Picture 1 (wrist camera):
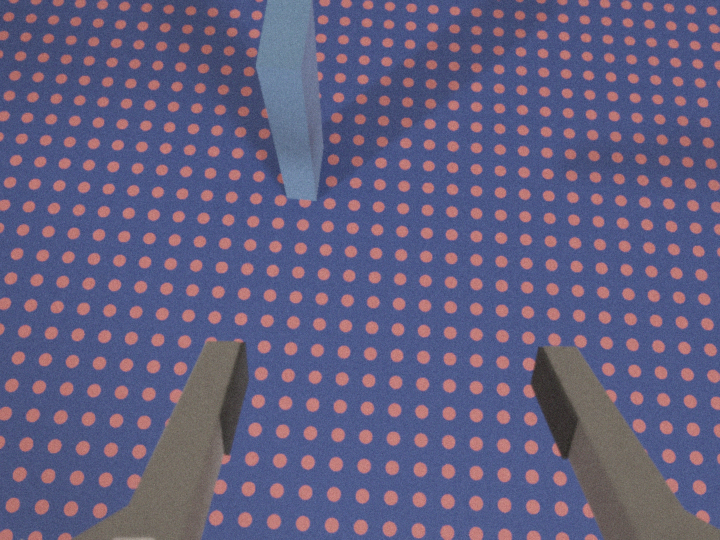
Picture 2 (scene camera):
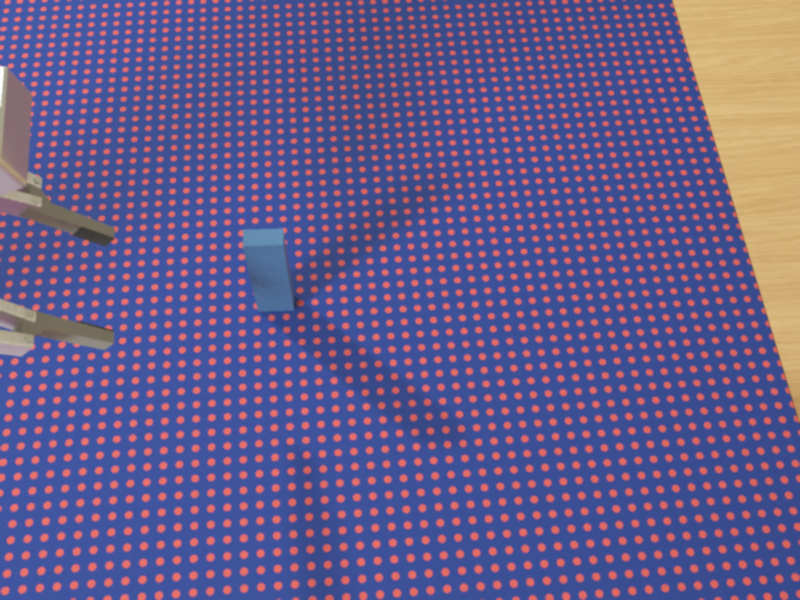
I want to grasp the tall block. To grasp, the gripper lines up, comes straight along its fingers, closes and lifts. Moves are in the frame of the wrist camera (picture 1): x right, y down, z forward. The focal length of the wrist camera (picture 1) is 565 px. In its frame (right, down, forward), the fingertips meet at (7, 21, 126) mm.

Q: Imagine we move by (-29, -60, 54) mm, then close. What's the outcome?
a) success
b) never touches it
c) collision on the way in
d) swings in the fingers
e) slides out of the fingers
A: b

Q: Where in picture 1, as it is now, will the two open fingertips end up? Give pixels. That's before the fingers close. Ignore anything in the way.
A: (188, 144) and (389, 149)

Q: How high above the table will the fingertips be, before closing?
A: 61 mm

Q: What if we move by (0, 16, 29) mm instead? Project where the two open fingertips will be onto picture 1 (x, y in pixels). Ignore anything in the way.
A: (268, 401) and (501, 404)

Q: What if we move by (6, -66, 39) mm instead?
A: (295, 112) and (513, 117)

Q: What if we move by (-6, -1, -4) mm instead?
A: (213, 360) and (510, 364)

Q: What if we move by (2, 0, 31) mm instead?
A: (276, 342) and (505, 346)

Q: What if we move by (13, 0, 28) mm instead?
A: (316, 344) and (550, 348)

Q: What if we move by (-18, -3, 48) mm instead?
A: (221, 327) and (429, 330)

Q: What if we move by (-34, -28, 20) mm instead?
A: (133, 240) and (381, 244)
